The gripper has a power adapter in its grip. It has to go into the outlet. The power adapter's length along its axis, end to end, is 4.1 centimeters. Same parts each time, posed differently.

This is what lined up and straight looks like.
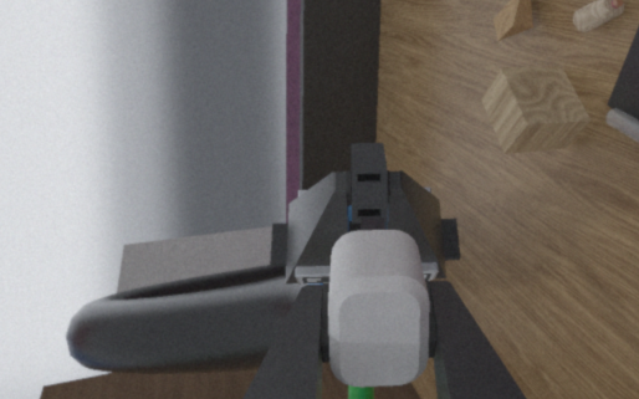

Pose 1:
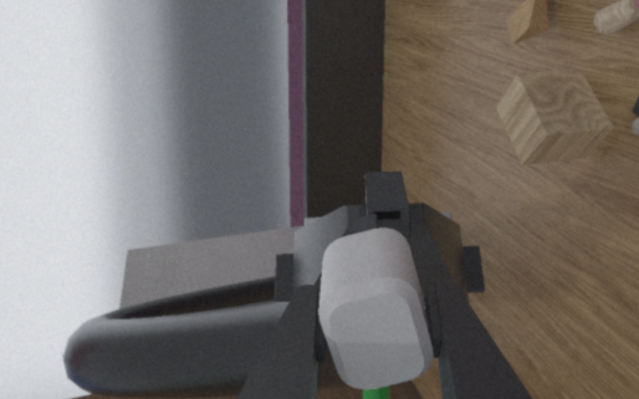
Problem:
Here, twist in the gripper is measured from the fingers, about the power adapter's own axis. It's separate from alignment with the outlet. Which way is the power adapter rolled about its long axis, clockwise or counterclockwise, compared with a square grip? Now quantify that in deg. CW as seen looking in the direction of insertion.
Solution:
Counterclockwise, 14°
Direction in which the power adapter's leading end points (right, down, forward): [-0.06, -0.30, 0.95]

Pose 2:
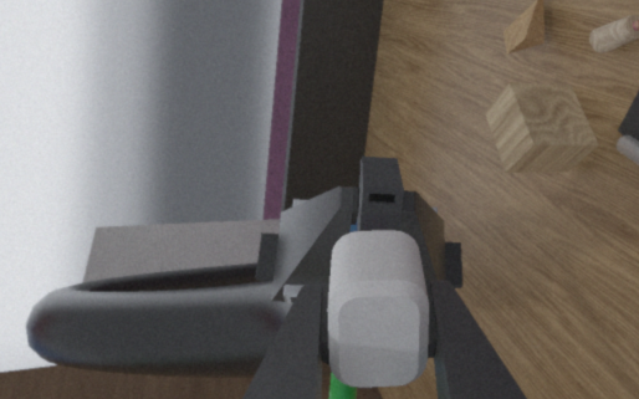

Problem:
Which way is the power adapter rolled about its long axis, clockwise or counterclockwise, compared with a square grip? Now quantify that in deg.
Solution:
0°
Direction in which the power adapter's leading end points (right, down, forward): [-0.05, -0.30, 0.95]

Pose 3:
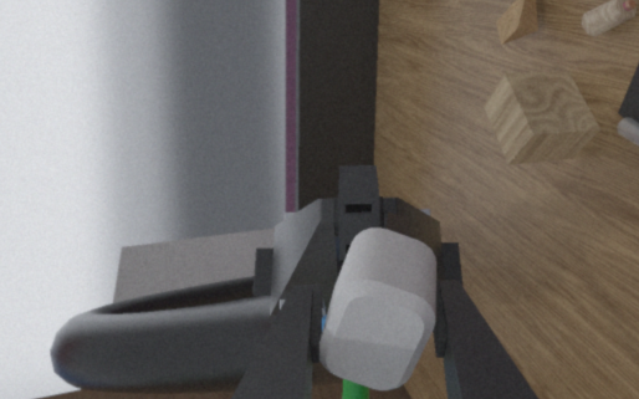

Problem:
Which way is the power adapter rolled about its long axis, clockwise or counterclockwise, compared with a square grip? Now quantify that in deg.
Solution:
Clockwise, 19°
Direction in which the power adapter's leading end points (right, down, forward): [0.09, -0.33, 0.94]

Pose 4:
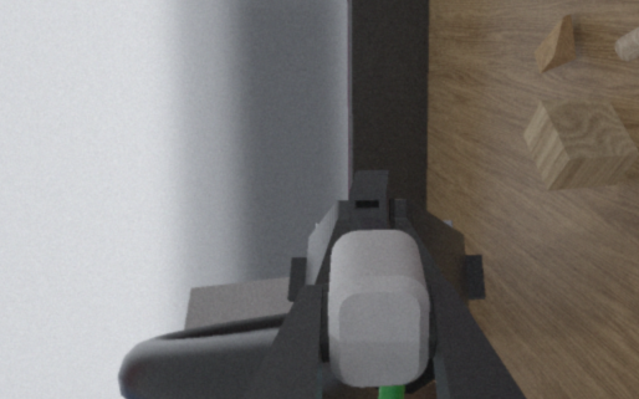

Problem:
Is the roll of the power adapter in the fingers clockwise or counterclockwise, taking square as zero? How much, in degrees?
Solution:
0°
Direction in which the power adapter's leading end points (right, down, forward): [-0.06, -0.26, 0.96]

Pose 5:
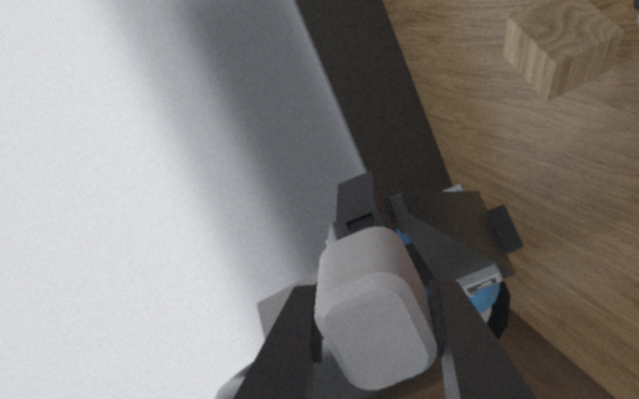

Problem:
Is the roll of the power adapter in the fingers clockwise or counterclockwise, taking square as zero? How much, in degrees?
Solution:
Counterclockwise, 23°
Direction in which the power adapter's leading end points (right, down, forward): [-0.06, -0.26, 0.96]

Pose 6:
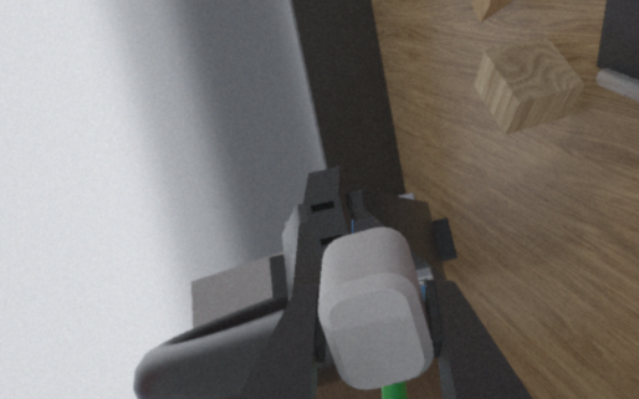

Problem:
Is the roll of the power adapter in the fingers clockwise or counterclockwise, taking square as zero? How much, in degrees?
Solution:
Counterclockwise, 15°
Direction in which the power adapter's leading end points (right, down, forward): [-0.06, -0.26, 0.96]
